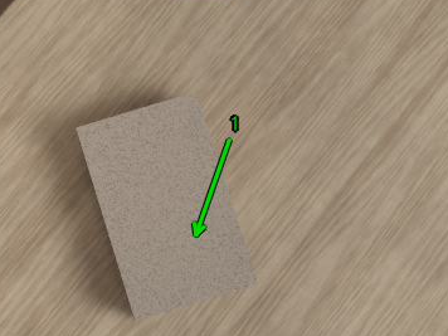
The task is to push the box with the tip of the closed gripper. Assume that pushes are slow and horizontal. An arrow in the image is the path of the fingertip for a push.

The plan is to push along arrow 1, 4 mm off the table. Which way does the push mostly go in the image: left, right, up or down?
down

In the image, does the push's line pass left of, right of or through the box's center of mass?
Right of it

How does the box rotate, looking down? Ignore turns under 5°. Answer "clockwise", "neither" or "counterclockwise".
clockwise
